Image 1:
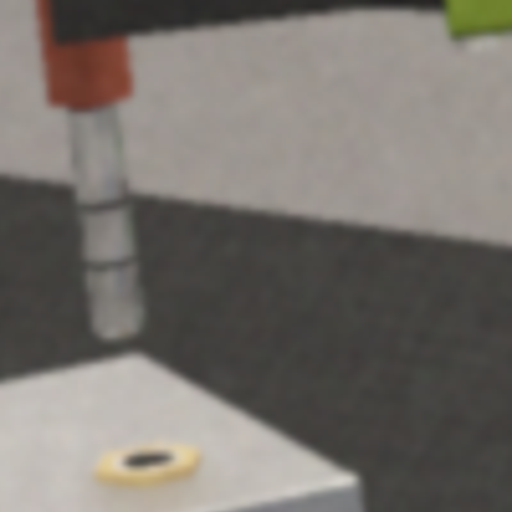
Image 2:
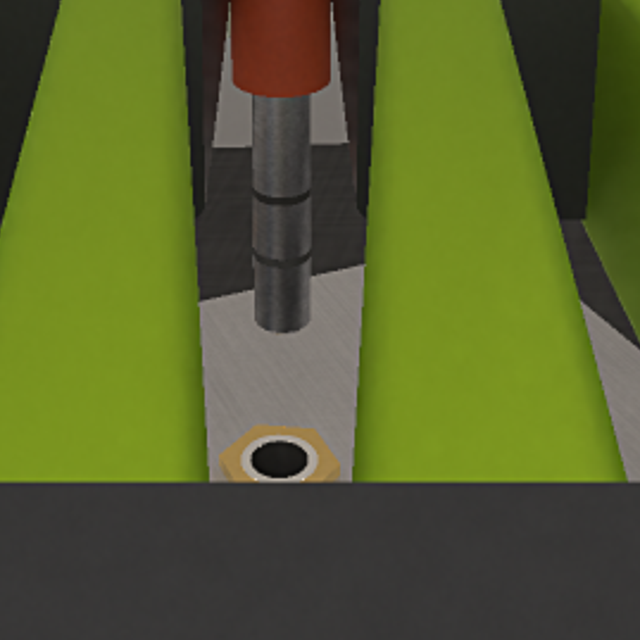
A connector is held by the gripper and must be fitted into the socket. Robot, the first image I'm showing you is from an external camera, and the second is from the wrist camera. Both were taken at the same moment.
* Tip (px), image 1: (119, 333)
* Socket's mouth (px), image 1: (147, 460)
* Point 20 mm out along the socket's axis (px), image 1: (128, 307)
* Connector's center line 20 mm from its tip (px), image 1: (100, 177)
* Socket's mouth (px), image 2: (279, 459)
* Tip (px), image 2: (282, 324)
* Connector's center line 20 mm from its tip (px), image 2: (281, 163)
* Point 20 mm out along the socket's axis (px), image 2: (279, 306)
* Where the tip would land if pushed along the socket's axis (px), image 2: (282, 450)
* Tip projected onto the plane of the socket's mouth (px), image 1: (135, 460)
